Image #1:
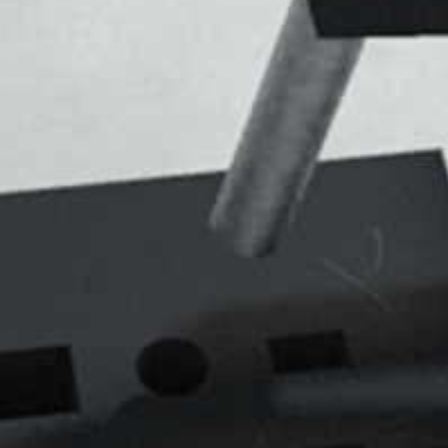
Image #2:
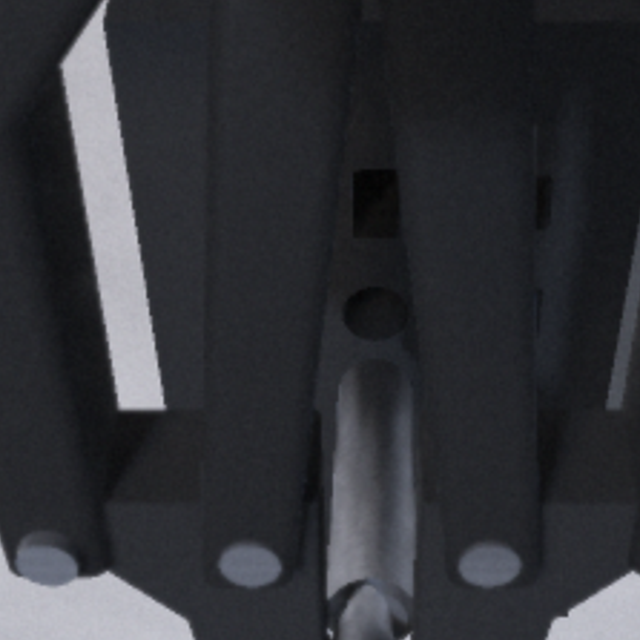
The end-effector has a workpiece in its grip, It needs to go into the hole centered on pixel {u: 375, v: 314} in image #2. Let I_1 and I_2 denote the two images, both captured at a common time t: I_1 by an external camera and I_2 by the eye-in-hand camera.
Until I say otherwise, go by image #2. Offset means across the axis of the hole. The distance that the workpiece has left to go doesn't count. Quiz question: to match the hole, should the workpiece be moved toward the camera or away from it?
Away from it

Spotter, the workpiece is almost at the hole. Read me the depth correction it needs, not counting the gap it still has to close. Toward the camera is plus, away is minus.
-8 mm

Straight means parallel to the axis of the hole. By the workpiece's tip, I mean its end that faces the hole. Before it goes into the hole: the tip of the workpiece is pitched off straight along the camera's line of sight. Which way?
Away from the lens

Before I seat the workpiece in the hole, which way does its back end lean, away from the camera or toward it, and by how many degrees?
Toward the camera, by 12.3 degrees.
